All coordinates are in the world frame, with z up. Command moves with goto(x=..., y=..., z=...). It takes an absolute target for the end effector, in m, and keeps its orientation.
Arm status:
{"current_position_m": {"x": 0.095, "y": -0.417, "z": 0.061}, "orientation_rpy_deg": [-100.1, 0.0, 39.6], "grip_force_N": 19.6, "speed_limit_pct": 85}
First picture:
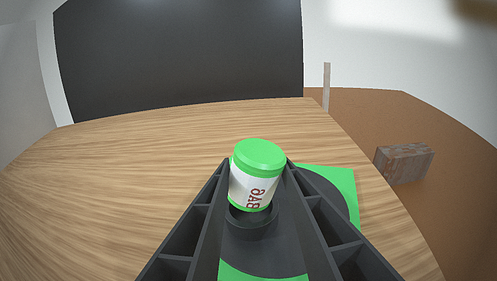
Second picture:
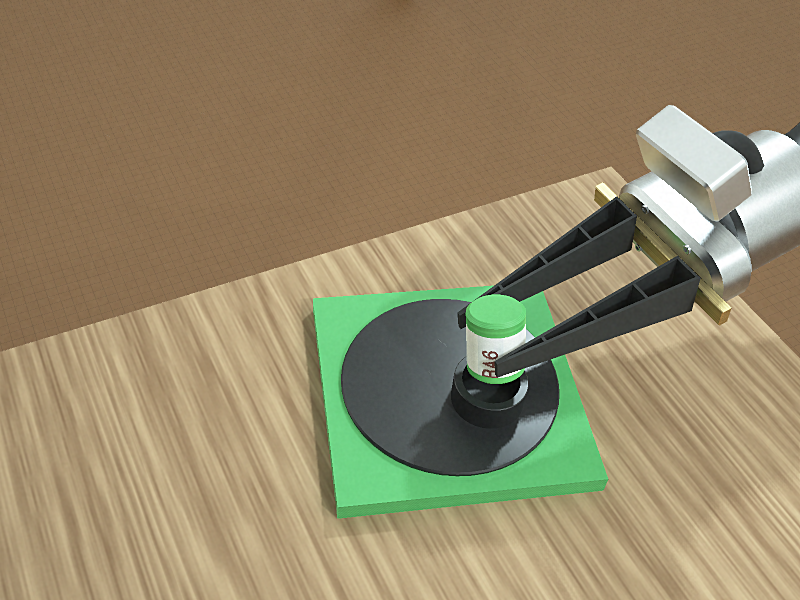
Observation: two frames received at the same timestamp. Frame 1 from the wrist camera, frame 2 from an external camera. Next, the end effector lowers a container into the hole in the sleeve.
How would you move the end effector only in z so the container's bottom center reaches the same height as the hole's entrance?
goto(x=0.095, y=-0.417, z=0.051)
